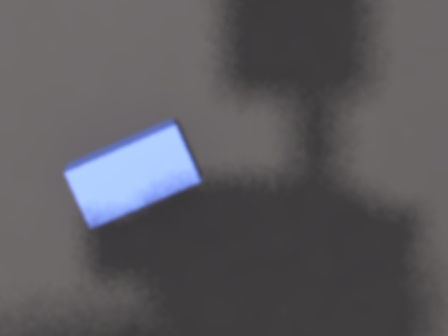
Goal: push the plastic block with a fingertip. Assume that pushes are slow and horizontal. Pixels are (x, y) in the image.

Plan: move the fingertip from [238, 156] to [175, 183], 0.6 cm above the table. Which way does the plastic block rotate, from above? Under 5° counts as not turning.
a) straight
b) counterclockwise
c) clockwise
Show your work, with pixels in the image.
In the image, it goes mostly left.
The center of mass is at [131, 172].
The push's line passes below the center of mass.
Pushing left, below the center of mass, turns it clockwise.
Answer: c
